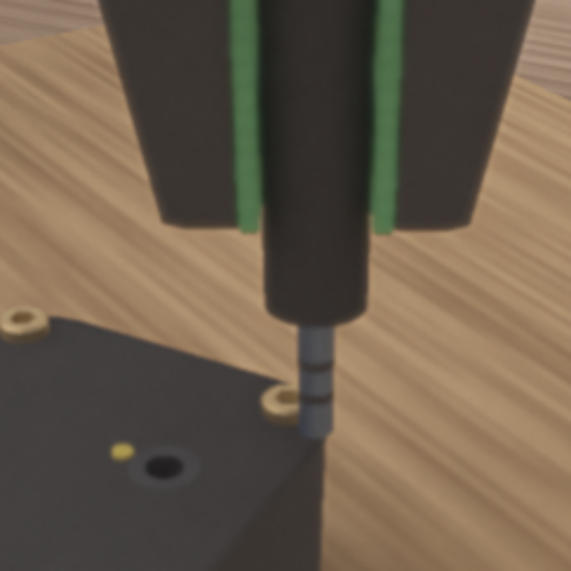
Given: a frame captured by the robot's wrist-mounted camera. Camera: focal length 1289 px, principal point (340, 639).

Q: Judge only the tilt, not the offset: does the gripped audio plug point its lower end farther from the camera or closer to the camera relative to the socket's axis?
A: Closer

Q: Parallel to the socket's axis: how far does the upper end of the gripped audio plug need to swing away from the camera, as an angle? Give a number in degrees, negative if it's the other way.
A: -3

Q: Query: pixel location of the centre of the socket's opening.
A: (164, 467)

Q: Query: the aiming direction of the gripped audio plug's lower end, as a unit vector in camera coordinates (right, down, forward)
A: [-0.01, 0.76, 0.65]

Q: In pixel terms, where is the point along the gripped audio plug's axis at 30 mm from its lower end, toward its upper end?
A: (316, 128)

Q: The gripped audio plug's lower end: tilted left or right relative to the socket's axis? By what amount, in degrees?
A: Right, 1 deg

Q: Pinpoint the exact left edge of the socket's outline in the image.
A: (144, 467)

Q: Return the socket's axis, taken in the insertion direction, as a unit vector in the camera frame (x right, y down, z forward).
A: [-0.04, 0.72, 0.69]

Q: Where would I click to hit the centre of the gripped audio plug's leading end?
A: (315, 433)

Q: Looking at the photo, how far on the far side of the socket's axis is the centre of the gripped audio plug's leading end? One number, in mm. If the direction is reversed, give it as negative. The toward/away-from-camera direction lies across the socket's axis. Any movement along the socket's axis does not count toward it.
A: 3.4

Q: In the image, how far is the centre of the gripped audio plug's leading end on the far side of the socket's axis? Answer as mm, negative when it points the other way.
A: 3.4

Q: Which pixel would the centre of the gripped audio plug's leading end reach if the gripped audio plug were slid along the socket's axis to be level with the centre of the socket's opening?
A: (315, 446)

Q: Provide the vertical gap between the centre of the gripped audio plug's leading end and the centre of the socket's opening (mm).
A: 1.6 mm

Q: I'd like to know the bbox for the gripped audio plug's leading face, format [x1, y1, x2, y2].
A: [303, 427, 328, 439]

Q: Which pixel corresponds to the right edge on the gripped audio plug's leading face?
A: (328, 433)

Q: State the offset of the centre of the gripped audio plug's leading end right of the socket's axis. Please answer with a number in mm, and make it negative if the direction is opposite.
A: 15.0

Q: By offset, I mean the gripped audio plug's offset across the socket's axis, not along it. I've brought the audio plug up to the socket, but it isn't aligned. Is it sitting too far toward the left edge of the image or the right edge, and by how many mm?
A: The right edge, 15.0 mm

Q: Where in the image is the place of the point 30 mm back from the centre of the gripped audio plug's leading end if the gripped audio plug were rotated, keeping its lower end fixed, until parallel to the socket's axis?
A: (325, 137)

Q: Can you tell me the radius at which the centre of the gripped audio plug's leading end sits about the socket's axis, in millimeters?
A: 15.4 mm
